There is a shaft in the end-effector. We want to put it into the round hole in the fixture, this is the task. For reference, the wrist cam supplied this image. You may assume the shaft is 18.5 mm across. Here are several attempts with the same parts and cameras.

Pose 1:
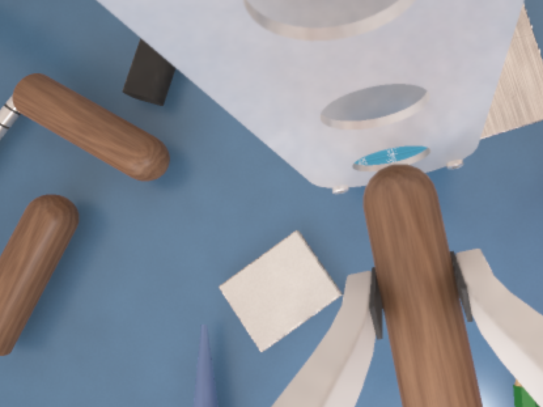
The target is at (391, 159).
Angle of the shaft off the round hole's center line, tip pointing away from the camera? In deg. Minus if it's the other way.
0
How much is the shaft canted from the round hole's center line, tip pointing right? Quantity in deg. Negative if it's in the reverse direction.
0
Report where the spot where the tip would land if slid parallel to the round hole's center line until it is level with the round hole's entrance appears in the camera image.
(391, 159)
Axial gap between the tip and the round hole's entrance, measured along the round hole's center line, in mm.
1.8 mm

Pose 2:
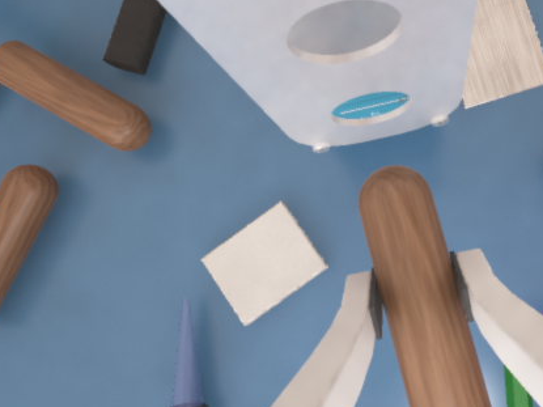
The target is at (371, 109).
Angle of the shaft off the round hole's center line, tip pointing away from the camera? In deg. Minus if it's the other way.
1
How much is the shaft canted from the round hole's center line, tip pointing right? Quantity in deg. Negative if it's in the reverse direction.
-3
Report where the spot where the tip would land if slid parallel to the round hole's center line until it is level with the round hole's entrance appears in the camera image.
(376, 119)
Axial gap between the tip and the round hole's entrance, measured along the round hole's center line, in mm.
12.7 mm

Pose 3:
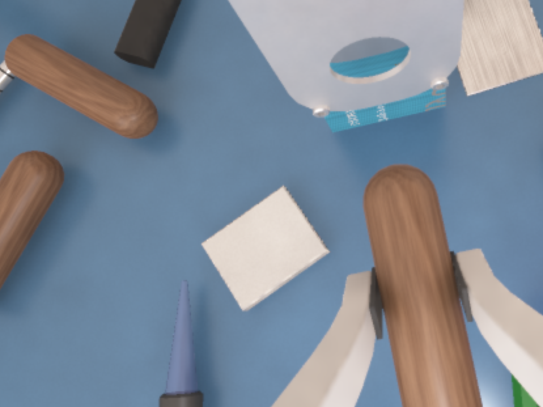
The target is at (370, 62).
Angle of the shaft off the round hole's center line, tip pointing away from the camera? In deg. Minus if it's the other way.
-5
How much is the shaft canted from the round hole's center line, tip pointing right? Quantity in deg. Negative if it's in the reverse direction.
0
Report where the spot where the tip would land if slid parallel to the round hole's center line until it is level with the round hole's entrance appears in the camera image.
(375, 81)
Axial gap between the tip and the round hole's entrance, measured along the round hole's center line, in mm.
23.4 mm

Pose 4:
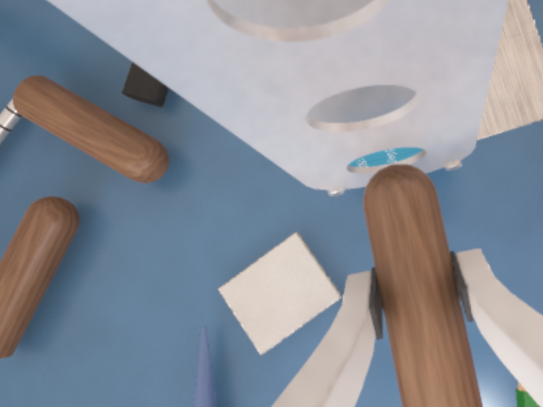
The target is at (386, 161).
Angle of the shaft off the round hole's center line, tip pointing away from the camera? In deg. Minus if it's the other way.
0
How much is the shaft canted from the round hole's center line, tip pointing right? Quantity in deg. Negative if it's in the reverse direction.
0
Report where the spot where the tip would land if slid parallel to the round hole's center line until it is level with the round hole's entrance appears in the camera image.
(392, 163)
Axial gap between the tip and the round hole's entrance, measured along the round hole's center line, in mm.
0.9 mm

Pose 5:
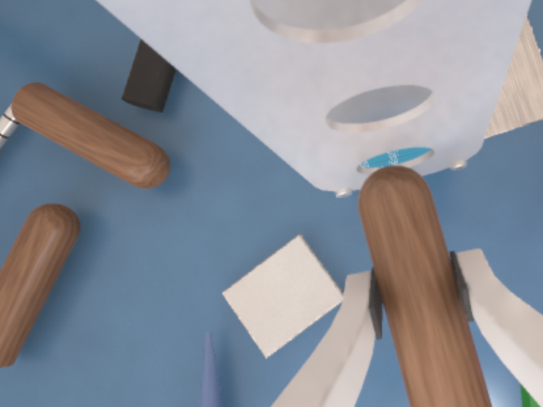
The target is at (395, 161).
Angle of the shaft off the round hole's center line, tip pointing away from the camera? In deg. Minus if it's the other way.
0
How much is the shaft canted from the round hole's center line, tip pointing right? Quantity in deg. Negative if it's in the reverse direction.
-3
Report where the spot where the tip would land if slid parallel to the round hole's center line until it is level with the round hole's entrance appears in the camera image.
(384, 165)
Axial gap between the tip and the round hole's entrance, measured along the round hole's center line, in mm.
0.9 mm

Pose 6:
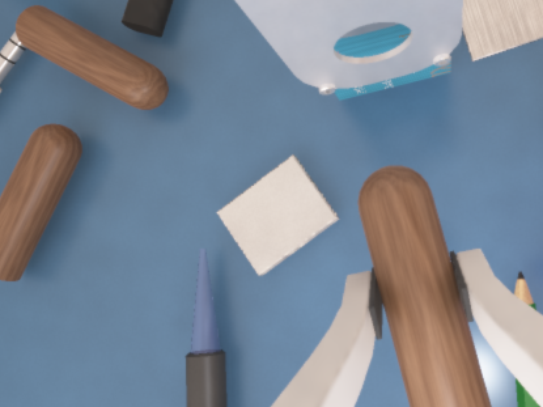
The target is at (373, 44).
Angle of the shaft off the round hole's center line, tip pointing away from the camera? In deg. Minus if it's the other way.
0
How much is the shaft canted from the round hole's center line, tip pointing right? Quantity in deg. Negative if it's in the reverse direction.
-3
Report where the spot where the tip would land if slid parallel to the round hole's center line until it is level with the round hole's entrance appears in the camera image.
(362, 55)
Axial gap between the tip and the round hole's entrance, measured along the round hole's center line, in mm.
29.7 mm

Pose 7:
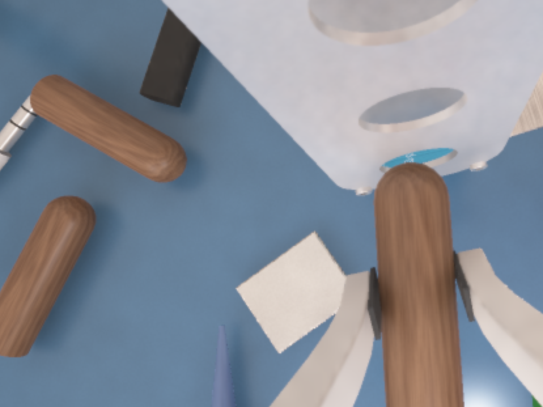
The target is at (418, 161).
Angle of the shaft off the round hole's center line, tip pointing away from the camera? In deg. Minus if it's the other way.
-1
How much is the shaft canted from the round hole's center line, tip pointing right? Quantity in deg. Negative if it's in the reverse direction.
8
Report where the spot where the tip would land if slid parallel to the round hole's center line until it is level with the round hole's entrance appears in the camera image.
(408, 162)
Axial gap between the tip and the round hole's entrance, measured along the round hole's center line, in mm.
0.4 mm

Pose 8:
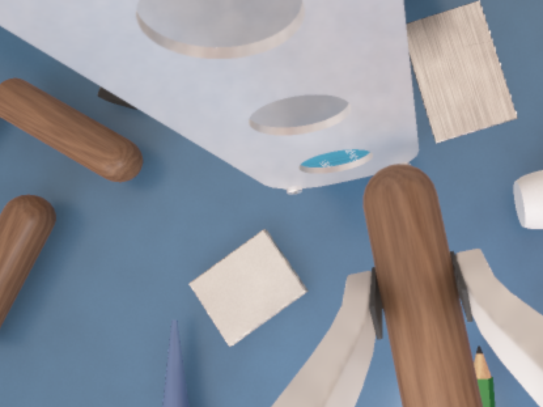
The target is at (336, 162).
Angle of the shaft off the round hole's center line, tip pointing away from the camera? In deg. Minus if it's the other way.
0
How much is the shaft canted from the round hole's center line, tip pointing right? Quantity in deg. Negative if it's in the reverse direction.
0
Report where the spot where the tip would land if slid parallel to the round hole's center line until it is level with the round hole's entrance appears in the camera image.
(388, 143)
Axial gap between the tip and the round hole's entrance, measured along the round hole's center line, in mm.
5.9 mm
